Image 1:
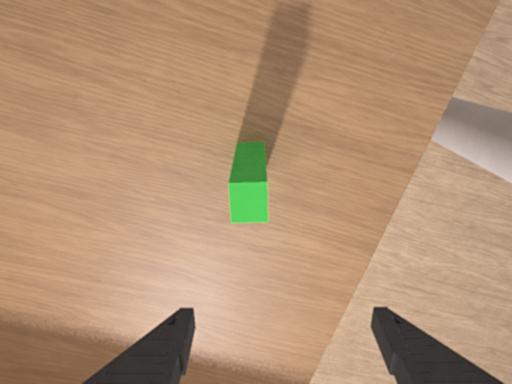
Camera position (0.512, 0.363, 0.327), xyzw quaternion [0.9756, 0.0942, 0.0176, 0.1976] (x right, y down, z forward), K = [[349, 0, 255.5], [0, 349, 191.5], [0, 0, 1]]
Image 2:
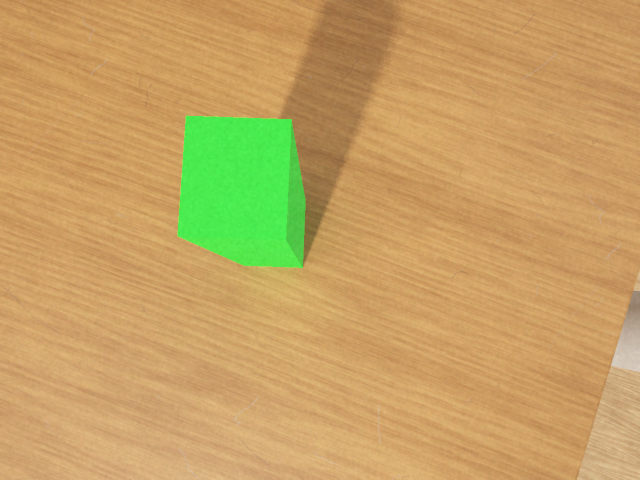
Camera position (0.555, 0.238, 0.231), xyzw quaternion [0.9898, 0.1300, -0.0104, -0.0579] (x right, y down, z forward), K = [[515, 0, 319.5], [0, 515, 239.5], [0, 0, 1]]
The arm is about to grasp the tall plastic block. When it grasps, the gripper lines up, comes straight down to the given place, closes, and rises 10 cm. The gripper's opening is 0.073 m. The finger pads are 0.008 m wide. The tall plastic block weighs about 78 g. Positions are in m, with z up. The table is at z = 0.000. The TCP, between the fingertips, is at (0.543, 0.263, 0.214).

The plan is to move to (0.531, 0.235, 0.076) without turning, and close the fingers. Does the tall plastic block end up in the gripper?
No.
